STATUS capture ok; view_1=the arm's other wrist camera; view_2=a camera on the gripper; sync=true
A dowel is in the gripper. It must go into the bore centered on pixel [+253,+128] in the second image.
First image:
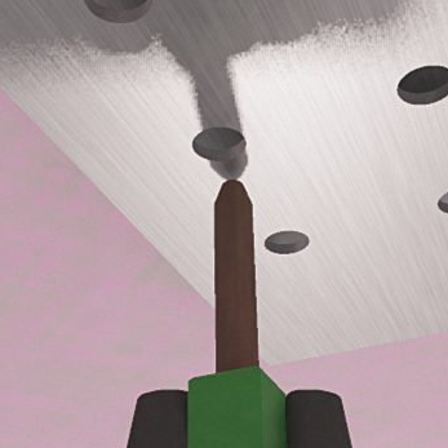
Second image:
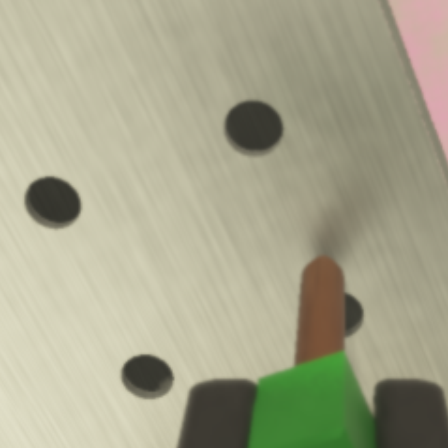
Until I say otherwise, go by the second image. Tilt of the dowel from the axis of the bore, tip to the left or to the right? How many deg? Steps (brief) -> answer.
Tip at (323, 266)
30 mm back along its center line: (316, 420)
If it were straight, that would be at (311, 419)
The difference has a component of 5.0 px to the right
At about 11.27 px/mm, that's 5.0 / 11.27 = 0.4 mm
Its back end leans asin(0.4 / 30) = 1° that way, so its tip points to the left
=> Left, 1°
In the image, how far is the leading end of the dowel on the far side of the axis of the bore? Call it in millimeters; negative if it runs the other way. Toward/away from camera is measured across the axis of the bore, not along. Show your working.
The second image: tip at (323, 266), bore at (253, 128)
The first image: tip at (232, 186), bore at (286, 242)
Let g be the gap along the axis, d the offset away from the second image's camera, and s the offset to the right in the second image
s ≈ 10.0 mm
In the second image it looks 12.9 mm out along the axis: 0.35 g + 0.93 d - 0.11 s = 12.9
In the first image it looks -7.6 mm out along the axis: 0.86 g - 0.5 d - 0.12 s = -7.6
Solving: g = 1.1 mm, d = 14.6 mm
=> 14.6
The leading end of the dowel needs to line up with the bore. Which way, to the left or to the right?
Left
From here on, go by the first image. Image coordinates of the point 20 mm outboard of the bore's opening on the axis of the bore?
(296, 372)
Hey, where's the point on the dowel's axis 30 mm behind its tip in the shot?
(238, 413)
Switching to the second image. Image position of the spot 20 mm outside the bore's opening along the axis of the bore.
(233, 202)
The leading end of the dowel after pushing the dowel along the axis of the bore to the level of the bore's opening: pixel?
(323, 261)
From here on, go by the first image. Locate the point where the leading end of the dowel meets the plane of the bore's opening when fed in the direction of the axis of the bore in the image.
(232, 178)
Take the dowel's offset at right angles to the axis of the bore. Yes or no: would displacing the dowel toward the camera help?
No
